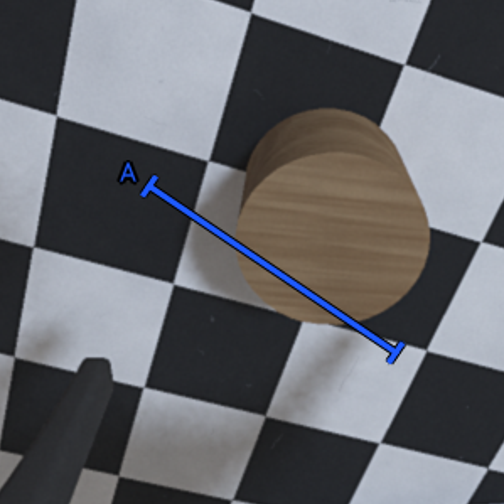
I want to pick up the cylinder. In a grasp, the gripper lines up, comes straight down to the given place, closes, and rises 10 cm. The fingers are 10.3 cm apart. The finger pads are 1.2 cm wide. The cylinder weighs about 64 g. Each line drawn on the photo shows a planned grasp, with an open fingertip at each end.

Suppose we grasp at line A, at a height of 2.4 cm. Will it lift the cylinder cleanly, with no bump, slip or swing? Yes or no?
No
